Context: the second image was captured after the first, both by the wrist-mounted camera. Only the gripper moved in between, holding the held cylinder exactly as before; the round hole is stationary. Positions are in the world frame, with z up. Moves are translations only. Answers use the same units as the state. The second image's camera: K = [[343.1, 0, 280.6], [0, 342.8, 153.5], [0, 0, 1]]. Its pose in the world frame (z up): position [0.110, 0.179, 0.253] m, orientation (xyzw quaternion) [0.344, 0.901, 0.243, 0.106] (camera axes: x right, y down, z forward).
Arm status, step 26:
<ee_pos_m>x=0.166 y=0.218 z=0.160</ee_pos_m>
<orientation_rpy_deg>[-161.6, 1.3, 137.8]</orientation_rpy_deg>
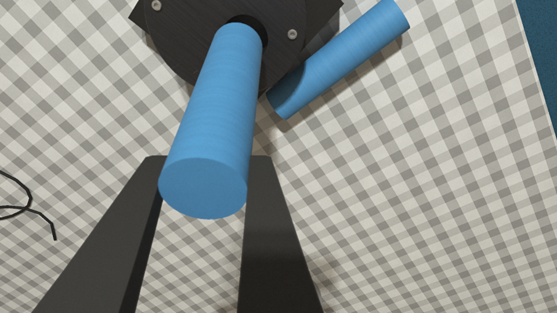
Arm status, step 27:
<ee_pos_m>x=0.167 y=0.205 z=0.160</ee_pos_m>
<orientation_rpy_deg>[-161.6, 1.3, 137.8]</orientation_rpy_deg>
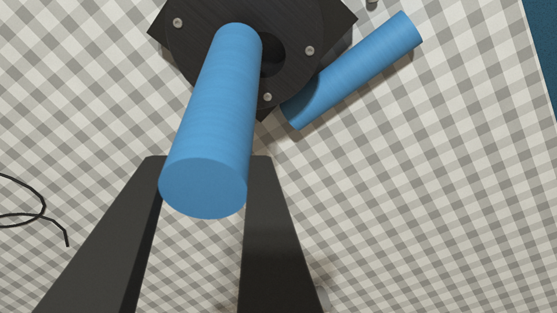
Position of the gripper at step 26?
x=0.166 y=0.218 z=0.160

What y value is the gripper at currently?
0.205 m
